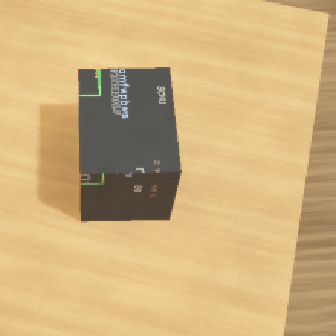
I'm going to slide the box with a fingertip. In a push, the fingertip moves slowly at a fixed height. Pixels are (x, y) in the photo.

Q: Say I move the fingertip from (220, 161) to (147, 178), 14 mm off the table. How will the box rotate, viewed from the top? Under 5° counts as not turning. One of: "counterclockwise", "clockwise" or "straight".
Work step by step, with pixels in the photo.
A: In the photo, it goes mostly left.
The center of mass is at (124, 145). Projected to the push's height, it's at (123, 155).
The push's line passes below the center of mass.
Pushing left, below the center of mass, turns it clockwise.
Answer: clockwise
